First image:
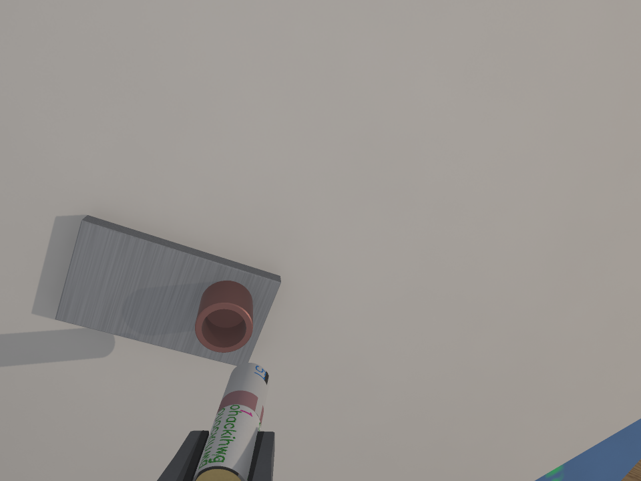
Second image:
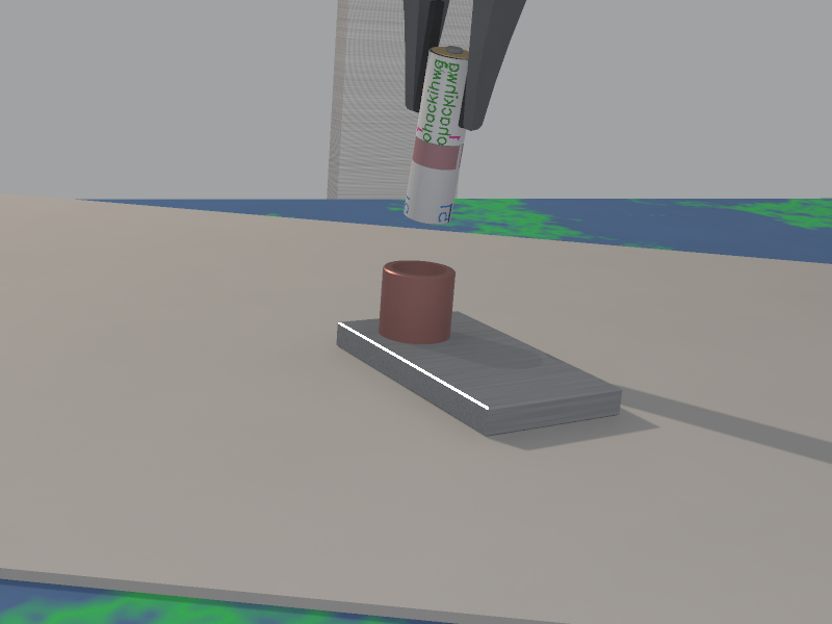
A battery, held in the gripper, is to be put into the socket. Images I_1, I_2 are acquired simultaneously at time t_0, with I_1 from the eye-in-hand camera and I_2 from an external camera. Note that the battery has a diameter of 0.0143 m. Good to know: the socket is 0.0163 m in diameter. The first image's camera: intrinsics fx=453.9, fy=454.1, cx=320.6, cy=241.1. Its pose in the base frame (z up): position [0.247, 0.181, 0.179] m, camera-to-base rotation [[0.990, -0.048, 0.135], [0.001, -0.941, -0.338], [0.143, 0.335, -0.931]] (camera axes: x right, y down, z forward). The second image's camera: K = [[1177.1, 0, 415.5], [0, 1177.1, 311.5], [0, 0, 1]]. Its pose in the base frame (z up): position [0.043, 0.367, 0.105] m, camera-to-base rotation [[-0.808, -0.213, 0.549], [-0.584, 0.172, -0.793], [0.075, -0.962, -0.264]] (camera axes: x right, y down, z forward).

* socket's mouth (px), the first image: [224, 328]
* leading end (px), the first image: [250, 379]
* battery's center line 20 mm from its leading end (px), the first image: [240, 415]
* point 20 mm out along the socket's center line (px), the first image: [220, 359]
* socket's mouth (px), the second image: [419, 268]
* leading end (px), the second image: [427, 216]
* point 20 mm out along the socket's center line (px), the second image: [424, 200]
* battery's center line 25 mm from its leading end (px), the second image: [440, 137]
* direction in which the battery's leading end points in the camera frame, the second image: [-0.15, 0.90, 0.40]
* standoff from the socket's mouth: 12.1 mm
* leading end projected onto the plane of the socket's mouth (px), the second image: [423, 256]
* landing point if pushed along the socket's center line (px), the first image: [250, 360]
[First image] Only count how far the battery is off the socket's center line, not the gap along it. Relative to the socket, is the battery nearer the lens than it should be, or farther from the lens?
Farther
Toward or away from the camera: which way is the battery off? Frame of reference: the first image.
Away from the camera
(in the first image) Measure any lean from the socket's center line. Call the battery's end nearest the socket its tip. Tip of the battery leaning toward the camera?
No
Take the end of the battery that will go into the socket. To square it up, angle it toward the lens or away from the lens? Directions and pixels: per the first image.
Toward the lens
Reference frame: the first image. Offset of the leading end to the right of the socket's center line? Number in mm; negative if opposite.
10.3
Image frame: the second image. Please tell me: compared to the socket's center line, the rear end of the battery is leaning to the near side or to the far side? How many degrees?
near side, 8.4°
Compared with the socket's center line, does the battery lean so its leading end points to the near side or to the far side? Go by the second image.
far side
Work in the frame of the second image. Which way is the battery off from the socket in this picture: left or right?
right
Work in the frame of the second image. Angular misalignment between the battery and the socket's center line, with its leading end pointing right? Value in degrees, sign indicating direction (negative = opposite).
-4.6
